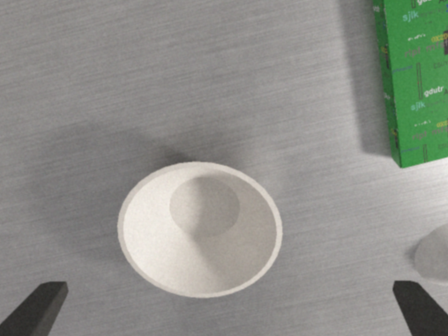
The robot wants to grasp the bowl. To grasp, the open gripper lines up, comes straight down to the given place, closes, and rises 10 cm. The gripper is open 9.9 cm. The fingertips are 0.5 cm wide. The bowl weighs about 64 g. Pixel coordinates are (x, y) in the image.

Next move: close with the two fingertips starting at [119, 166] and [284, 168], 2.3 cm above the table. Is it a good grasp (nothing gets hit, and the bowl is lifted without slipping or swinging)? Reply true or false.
false
